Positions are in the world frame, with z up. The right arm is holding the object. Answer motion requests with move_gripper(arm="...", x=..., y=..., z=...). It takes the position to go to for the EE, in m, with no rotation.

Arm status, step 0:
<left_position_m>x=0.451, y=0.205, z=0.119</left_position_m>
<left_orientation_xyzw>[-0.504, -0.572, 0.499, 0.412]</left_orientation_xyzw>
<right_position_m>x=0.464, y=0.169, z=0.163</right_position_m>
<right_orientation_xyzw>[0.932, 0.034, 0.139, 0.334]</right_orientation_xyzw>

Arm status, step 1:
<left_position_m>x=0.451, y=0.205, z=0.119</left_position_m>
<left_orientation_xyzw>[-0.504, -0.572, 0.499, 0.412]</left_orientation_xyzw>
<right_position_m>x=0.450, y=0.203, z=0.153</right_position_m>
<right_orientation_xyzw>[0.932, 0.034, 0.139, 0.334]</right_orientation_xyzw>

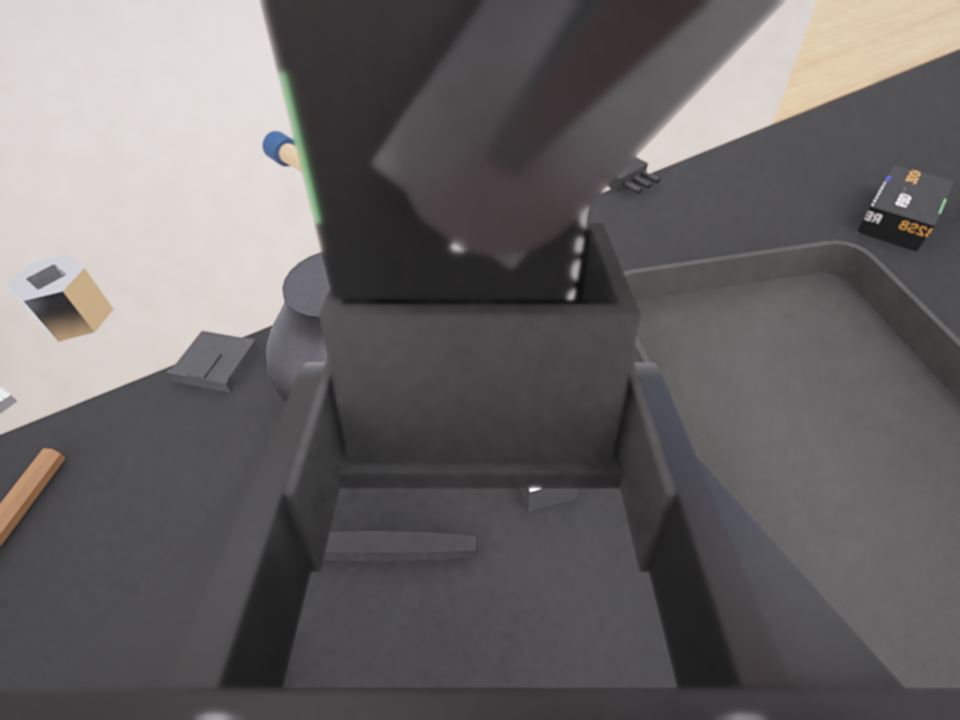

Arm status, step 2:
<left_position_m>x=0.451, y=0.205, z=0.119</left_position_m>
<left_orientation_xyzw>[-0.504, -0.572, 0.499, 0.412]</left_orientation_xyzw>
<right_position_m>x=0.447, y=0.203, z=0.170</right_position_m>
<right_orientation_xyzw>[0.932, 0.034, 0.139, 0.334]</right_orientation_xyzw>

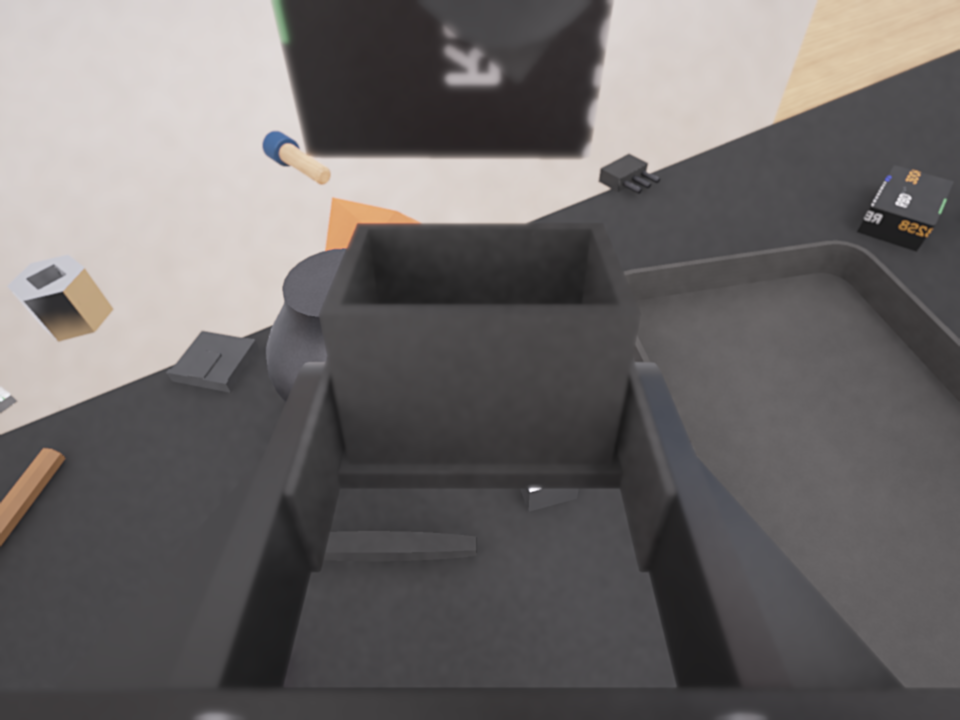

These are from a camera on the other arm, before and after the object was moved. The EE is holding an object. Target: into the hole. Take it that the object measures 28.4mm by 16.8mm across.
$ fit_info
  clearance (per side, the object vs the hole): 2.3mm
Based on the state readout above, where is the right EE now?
x=0.447, y=0.203, z=0.170

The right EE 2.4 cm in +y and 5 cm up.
move_gripper(arm="right", x=0.447, y=0.227, z=0.220)
